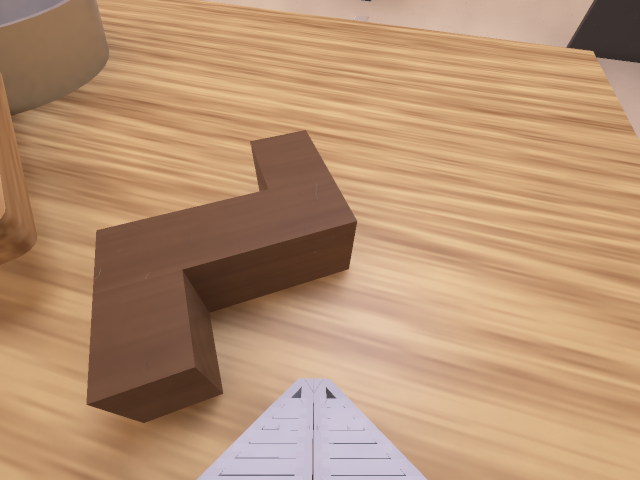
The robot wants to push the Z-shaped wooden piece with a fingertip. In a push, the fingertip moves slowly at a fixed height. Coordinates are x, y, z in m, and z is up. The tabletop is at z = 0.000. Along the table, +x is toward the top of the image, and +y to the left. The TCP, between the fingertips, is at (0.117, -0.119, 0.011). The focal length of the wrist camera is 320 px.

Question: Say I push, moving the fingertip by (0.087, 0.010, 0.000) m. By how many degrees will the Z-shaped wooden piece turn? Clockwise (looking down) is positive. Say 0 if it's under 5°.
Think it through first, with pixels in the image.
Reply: The push goes from (313, 385) to (295, 183).
In the image, it goes mostly up.
The center of mass is at (238, 252). Projected to the push's height, it's at (240, 258).
The push's line passes right of the center of mass.
Pushing up, right of the center of mass, turns it counterclockwise.
Answer: -33
